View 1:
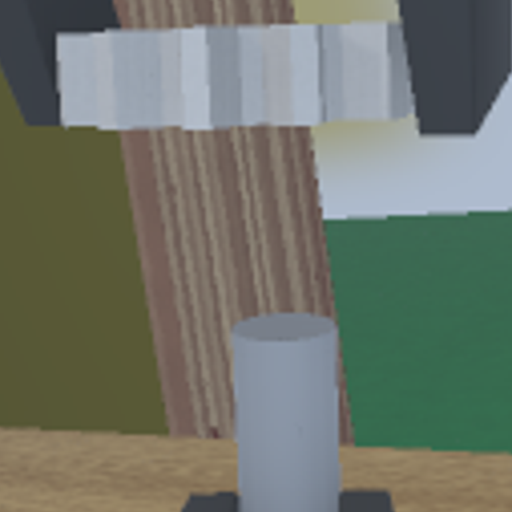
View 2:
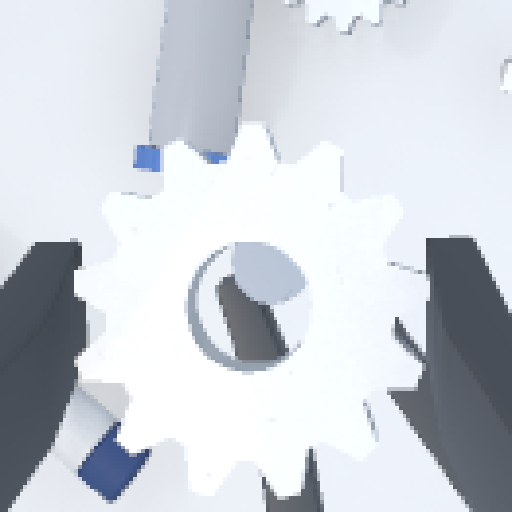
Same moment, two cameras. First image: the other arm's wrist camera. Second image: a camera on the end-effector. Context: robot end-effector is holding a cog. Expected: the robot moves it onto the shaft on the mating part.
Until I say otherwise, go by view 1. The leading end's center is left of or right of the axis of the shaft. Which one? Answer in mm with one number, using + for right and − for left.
-2
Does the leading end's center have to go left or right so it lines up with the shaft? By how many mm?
right, 2 mm
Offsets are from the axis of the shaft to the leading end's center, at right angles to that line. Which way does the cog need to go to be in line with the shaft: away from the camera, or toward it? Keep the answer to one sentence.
It needs to go away from the camera.
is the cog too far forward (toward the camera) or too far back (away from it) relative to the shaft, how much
too far forward, 2 mm
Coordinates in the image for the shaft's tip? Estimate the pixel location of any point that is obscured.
[284, 326]
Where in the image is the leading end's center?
[258, 115]
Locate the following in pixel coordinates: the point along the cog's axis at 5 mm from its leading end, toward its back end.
[257, 71]
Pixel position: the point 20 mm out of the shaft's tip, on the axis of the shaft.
[278, 162]
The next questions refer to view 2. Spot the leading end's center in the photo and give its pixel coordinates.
[256, 300]
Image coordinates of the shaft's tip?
[272, 261]
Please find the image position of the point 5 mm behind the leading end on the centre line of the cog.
[252, 303]
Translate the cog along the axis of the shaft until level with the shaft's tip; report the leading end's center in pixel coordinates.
[267, 282]
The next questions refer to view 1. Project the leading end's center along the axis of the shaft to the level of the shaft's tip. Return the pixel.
[267, 332]
